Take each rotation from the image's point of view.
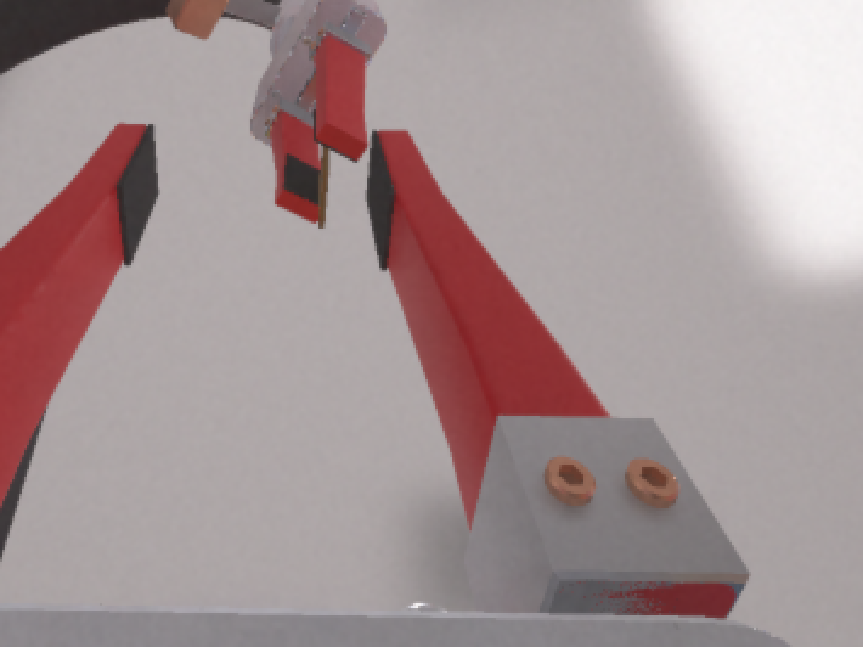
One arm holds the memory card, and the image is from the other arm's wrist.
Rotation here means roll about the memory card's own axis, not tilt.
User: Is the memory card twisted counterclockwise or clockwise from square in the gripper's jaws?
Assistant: Counterclockwise
